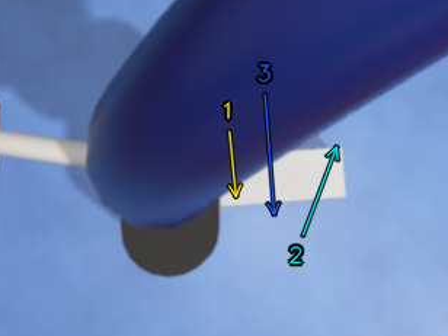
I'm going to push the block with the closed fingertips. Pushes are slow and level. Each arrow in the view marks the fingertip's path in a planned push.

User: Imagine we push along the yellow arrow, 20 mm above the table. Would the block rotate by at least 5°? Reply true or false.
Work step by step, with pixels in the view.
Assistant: The push goes from (229, 131) to (236, 196).
In the view, it goes mostly down.
The center of mass is at (277, 178).
The push's line passes left of the center of mass.
Pushing down, left of the center of mass, turns it counterclockwise.
Answer: true
